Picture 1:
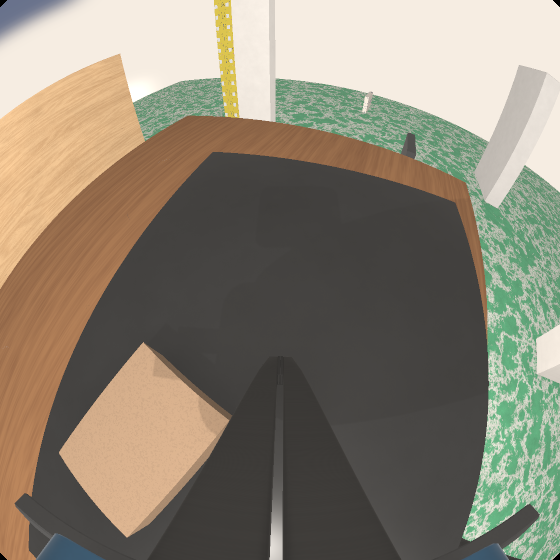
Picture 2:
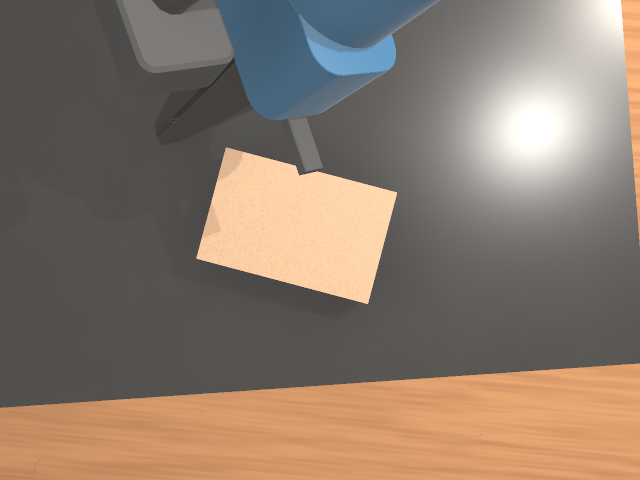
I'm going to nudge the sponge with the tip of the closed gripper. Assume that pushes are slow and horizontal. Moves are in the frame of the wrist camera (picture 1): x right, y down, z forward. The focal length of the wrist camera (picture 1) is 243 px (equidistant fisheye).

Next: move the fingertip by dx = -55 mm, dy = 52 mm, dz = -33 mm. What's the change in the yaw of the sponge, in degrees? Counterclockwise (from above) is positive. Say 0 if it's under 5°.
-29
